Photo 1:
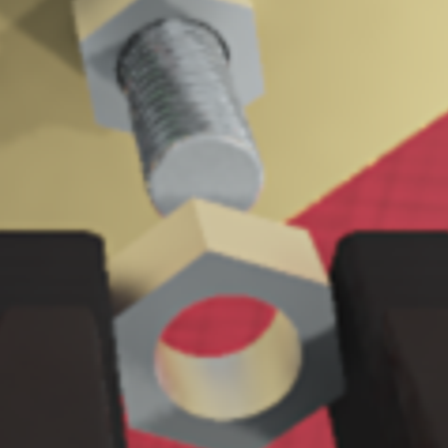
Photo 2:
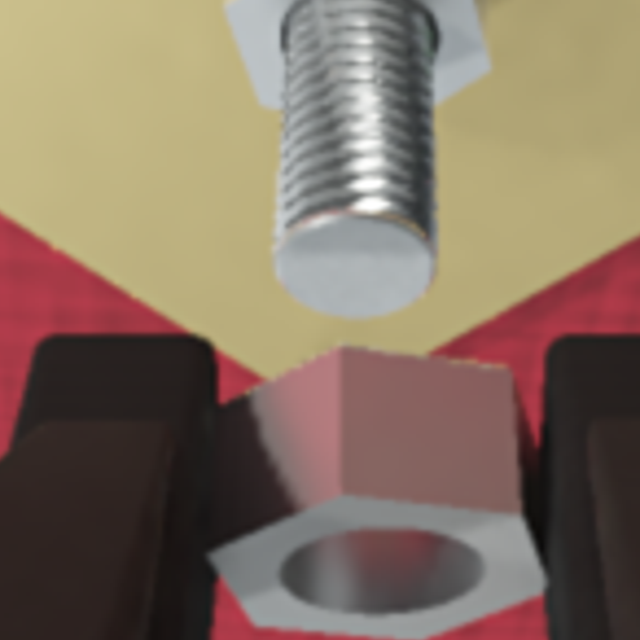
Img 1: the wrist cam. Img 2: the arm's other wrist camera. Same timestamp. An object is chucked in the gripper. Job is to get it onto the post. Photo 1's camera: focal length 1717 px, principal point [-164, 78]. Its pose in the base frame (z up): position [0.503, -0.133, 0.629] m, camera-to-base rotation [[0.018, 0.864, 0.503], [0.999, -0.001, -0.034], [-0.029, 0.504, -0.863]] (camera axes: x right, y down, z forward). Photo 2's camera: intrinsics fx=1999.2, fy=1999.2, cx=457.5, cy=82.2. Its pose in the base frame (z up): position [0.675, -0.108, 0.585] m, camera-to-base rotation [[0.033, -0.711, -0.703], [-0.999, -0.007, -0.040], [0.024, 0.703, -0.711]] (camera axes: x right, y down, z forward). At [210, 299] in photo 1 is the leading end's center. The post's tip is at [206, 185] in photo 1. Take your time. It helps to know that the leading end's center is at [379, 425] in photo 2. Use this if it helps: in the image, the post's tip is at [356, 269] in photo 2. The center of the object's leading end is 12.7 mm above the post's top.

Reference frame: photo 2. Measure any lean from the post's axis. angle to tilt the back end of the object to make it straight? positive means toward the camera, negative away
+7°
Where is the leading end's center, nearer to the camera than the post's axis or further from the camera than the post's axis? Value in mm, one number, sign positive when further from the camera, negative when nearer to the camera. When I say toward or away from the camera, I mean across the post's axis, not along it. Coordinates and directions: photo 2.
-2.2
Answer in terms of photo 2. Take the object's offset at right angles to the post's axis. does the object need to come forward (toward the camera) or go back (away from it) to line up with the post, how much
back, 2.2 mm
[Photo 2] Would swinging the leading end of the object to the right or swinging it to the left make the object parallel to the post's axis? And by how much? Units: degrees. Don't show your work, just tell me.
1° right
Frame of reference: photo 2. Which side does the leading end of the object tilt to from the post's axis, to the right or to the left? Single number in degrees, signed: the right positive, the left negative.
-1
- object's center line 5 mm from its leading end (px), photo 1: [220, 333]
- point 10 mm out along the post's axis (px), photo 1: [225, 256]
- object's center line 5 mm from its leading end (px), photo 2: [381, 510]
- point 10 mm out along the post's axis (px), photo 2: [353, 407]
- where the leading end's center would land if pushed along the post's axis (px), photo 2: [380, 245]
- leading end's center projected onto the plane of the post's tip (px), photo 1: [186, 206]
